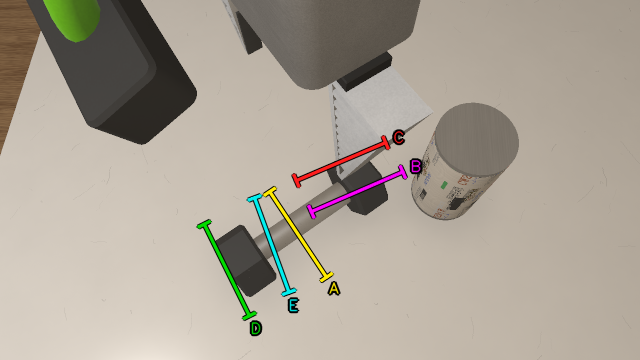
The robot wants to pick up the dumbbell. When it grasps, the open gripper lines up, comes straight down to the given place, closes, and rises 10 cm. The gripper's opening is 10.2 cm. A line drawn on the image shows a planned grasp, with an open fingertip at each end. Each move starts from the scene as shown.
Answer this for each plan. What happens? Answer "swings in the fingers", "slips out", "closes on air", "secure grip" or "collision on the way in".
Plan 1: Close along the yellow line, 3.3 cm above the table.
slips out
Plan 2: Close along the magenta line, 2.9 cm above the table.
collision on the way in
